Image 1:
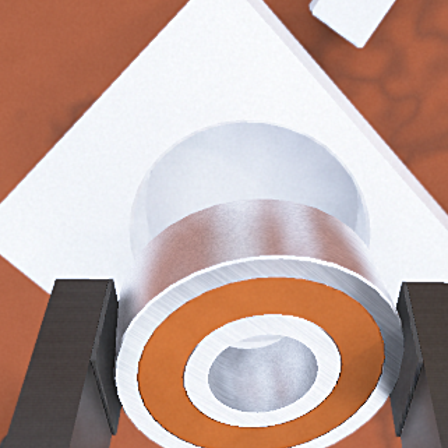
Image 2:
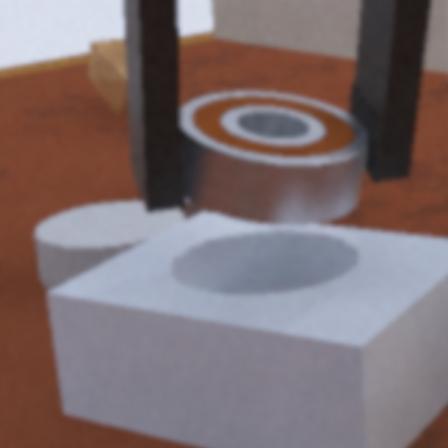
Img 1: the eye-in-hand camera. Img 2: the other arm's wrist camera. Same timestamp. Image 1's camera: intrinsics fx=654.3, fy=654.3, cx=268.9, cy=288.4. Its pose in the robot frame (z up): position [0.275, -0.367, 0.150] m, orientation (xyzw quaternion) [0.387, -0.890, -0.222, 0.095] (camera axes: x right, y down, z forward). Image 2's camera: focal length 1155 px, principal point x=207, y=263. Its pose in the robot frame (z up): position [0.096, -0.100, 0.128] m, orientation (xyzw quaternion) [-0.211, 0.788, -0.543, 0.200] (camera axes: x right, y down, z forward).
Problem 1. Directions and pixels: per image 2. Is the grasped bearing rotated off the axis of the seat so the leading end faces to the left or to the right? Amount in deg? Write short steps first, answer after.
Leading end at x=265, y=183
10 mm back along its center line: x=270, y=144
If it were straight, that would be at x=263, y=142
The difference has a component of 7.6 px to the right
At about 4.26 px/mm, that's 7.6 / 4.26 = 1.8 mm
Its tail end leans asin(1.8 / 10) = 10° that way, so its leading end points to the left
Answer: 10° left
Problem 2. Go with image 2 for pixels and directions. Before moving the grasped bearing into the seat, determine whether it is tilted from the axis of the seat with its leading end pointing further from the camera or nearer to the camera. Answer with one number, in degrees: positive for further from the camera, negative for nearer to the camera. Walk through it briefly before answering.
If it were straight, the grasped bearing would be seen about 74° from end-on
It's seen about 66° from end-on
Its tail end leans 74 - 66 = 8° nearer to the camera, so its leading end points further from the camera
Answer: 8
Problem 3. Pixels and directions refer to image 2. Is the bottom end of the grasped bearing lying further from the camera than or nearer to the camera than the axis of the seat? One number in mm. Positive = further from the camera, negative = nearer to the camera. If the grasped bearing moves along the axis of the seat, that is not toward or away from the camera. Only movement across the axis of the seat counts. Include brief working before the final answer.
Image 2: leading end at x=265, y=183, seat at x=263, y=259
Image 1: leading end at x=252, y=312, seat at x=249, y=240
Let g be the gap along the axis, d the offset away from image 2's camera, and s the offset to the right in image 2
s ≈ 2.0 mm
In image 2 it looks 18.1 mm out along the axis: 0.94 g + 0.33 d = 18.1
In image 1 it looks 12.2 mm out along the axis: 0.4 g - 0.9 d + 0.17 s = 12.2
Solving: g = 20.7 mm, d = -4.0 mm
Answer: -4.0
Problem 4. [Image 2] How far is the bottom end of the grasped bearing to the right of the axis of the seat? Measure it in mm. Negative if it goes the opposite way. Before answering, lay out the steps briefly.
Leading end at x=265, y=183, seat at x=263, y=259
Gap along the axis ≈ 20.6 mm
Pushed straight in, it lands at x=271, y=264
Its miss has a component of 8.3 px to the right
Scale that way ≈ 4.07 px/mm
Offset = 8.3 / 4.07 = 2.0 mm
Answer: 2.0
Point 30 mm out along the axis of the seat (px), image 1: x=244, y=318
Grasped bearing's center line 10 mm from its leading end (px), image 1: x=259, y=353
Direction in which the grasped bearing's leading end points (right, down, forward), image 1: [-0.13, -0.62, 0.77]
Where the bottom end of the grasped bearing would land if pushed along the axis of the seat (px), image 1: x=254, y=260
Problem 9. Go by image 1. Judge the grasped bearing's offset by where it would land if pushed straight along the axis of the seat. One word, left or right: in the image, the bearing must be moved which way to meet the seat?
left
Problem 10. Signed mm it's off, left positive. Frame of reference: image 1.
-1.2 mm
